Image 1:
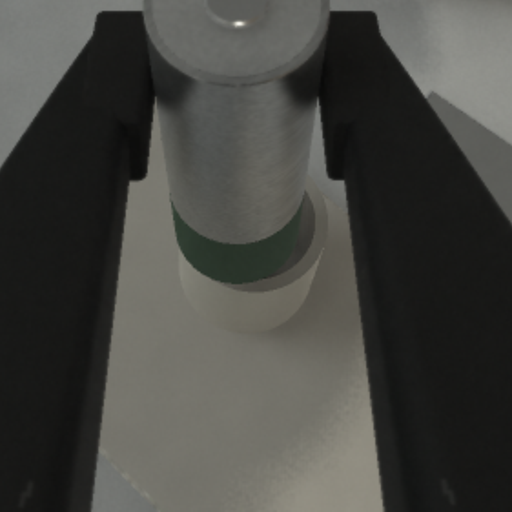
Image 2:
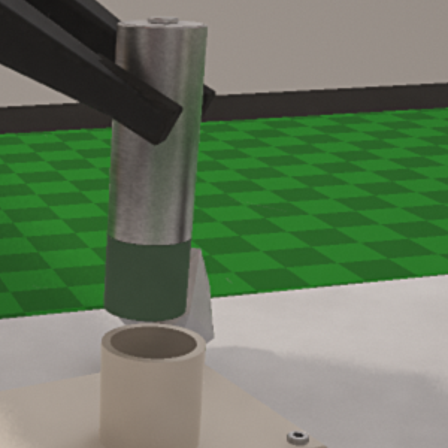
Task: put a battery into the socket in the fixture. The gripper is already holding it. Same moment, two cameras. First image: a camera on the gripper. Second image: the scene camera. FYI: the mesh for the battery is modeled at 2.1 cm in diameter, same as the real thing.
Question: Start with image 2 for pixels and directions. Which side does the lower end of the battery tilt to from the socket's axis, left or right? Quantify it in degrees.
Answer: 1° left
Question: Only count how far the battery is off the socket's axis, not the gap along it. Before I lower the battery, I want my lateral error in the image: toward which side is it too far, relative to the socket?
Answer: The left.
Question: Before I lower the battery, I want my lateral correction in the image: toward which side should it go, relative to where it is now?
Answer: The right.
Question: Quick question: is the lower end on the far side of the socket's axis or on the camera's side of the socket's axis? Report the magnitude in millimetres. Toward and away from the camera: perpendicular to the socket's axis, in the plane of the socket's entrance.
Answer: 4.2 mm to the far side
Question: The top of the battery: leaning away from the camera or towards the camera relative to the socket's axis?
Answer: Away
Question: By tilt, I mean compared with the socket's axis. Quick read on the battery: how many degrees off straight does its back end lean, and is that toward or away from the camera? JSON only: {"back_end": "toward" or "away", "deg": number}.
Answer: {"back_end": "away", "deg": 2}
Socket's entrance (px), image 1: [253, 219]
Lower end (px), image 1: [237, 224]
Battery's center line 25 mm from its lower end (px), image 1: [236, 164]
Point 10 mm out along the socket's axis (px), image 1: [256, 198]
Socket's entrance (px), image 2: [153, 342]
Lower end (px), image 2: [144, 309]
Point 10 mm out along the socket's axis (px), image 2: [155, 305]
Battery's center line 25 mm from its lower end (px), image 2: [150, 213]
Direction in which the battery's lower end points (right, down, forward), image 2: [-0.01, 0.93, 0.38]
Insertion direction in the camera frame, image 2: [0.01, 0.91, 0.41]
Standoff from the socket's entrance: 7.3 mm
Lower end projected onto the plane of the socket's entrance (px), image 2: [143, 335]
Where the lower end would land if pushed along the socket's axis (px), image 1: [235, 239]
